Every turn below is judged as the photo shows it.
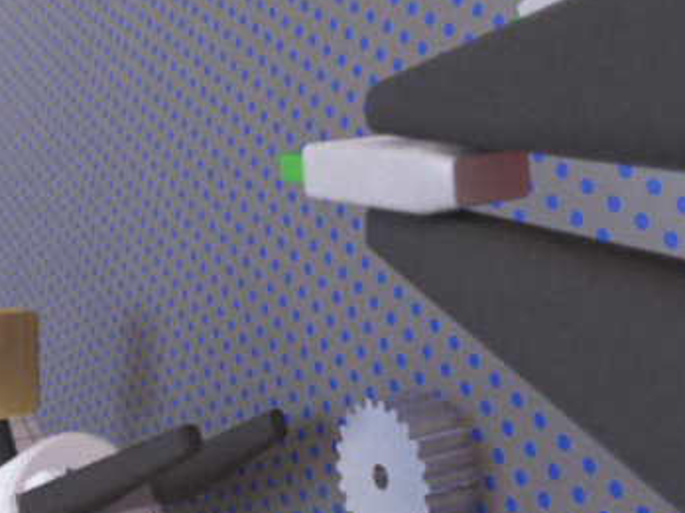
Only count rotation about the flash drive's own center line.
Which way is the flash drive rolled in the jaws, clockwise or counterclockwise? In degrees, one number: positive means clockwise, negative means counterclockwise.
-4
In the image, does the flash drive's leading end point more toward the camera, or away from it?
Away
